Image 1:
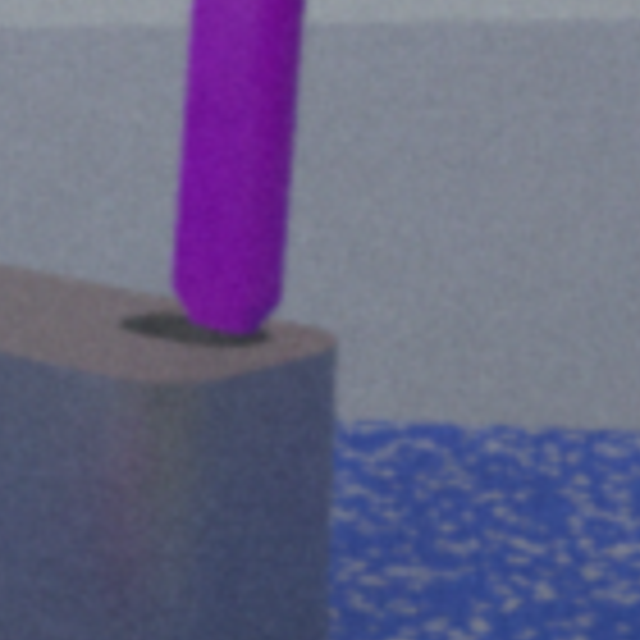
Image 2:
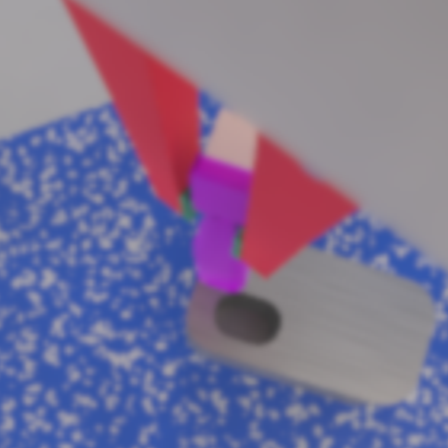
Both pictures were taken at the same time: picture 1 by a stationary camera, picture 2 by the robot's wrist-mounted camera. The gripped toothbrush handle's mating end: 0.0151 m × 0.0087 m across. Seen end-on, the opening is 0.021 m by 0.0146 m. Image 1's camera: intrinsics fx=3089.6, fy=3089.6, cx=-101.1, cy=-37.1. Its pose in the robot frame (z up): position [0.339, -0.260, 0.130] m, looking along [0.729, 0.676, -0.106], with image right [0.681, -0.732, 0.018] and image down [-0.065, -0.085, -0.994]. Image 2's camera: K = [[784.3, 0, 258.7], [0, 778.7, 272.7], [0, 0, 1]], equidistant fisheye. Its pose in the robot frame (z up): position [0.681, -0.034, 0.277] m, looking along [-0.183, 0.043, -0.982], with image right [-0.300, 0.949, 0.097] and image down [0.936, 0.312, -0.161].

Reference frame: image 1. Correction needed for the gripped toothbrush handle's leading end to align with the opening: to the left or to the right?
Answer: Left

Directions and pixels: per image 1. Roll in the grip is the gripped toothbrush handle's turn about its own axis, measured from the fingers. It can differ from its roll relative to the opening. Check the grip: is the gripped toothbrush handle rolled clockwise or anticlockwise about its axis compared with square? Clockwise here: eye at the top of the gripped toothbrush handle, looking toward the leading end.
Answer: Anticlockwise

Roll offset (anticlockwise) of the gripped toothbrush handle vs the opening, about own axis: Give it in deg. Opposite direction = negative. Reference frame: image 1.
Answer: -0.5

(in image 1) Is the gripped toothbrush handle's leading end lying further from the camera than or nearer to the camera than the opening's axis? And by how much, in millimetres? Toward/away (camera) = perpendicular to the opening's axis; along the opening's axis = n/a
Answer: Nearer, 14.2 mm
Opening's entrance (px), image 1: [194, 330]
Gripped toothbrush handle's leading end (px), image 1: [223, 325]
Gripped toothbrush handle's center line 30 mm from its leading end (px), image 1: [241, 85]
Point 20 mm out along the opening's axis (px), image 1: [199, 176]
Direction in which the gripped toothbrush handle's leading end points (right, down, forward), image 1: [-0.06, 0.99, 0.12]
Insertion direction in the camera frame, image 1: [-0.02, 0.99, 0.11]
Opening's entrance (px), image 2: [247, 318]
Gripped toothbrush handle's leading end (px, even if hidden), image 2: [222, 276]
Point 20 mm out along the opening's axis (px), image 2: [253, 311]
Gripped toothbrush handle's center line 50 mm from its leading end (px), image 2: [223, 244]
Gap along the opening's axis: 4.0 mm
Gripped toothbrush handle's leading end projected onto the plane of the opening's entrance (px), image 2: [221, 278]
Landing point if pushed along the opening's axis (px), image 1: [222, 356]
